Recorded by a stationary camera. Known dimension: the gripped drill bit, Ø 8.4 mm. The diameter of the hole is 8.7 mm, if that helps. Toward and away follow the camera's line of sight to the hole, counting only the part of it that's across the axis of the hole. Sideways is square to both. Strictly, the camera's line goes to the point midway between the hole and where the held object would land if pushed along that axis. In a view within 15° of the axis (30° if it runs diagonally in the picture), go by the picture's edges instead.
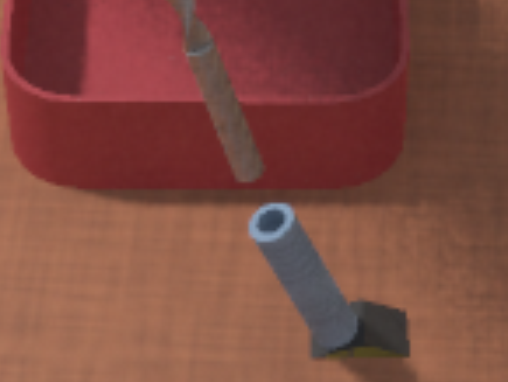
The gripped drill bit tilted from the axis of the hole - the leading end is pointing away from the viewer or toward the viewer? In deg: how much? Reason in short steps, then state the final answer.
If it were straight, the gripped drill bit would be seen about 45° from end-on
It's seen about 55° from end-on
Its back end leans 55 - 45 = 10° away from the viewer, so its leading end points toward the viewer
So: 10 degrees toward
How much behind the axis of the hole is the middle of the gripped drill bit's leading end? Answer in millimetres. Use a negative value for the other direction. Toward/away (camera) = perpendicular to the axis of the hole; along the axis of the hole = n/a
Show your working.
Leading end at [250, 174], hole at [270, 221]
Gap along the axis ≈ 22.8 mm
Pushed straight in, it lands at [280, 223]
Its miss has a component of 7.2 px toward the viewer
Scale that way ≈ 2.57 px/mm
Offset = 7.2 / 2.57 = 2.8 mm
So: -2.8
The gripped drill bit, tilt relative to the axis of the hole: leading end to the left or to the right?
left
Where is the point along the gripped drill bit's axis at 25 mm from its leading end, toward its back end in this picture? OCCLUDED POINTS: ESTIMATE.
[222, 103]
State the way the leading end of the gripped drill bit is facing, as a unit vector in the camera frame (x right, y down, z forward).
[0.29, 0.76, 0.59]
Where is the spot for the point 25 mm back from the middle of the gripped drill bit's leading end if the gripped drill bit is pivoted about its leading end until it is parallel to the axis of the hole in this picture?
[216, 117]
